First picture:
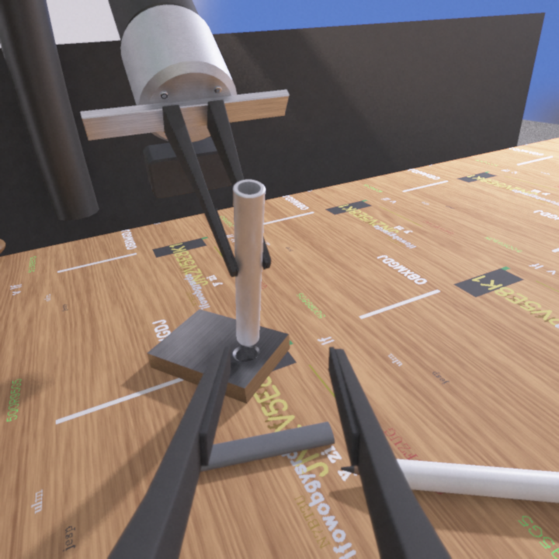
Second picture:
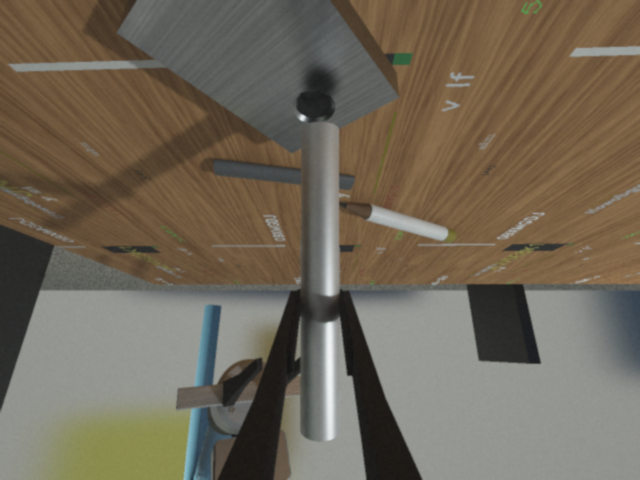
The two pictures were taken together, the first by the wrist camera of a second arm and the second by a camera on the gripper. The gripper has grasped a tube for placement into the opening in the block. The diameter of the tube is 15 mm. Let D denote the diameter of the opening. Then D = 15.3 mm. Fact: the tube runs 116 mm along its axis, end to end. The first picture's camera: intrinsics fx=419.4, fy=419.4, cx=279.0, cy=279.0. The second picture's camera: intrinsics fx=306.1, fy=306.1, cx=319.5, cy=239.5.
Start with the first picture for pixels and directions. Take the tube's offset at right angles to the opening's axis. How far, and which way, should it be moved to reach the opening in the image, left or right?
2 mm left
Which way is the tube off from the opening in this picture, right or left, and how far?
Right, 2 mm
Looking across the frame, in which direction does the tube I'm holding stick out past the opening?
To the right.
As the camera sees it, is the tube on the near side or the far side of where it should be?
the far side
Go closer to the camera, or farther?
Closer.
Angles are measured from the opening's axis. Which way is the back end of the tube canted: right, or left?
It's canted right.
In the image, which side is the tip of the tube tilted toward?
Left
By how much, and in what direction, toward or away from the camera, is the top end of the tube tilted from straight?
16° toward the camera
